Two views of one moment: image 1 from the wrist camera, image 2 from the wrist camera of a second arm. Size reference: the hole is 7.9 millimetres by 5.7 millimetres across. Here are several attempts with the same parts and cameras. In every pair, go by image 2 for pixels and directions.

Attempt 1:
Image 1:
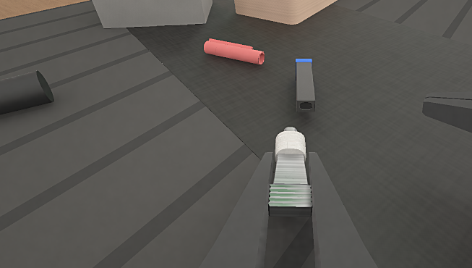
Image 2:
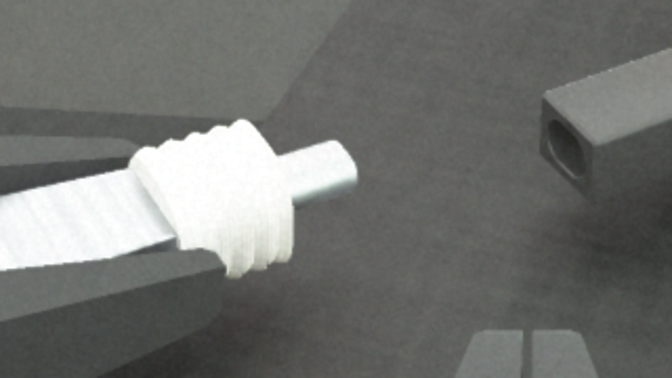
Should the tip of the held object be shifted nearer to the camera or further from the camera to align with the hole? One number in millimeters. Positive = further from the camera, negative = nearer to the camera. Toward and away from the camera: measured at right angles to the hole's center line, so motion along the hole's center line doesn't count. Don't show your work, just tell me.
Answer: -6.4
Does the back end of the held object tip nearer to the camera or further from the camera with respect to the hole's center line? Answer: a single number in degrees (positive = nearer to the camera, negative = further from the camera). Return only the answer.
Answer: 2
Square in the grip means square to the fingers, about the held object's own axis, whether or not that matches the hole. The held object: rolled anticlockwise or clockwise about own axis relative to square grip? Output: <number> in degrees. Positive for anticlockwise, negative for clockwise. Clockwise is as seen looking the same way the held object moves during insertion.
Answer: -3
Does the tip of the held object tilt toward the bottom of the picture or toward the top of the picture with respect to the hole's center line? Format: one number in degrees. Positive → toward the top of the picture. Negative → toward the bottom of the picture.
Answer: -2

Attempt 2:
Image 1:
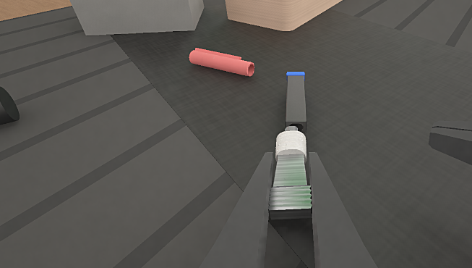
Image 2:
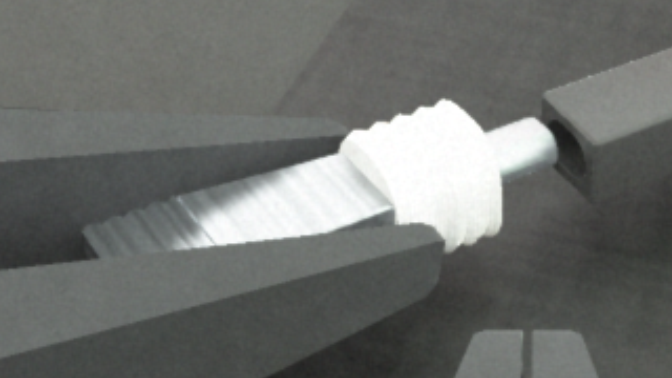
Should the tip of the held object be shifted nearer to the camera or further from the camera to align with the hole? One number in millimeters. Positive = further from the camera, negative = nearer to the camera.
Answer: -1.6
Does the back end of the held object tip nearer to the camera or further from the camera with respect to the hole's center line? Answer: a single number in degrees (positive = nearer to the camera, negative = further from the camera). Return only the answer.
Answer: 0
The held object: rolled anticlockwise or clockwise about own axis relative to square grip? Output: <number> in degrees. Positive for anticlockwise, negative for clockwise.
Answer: 5
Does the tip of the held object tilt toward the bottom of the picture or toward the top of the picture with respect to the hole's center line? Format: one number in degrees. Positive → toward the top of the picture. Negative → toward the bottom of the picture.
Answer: 0
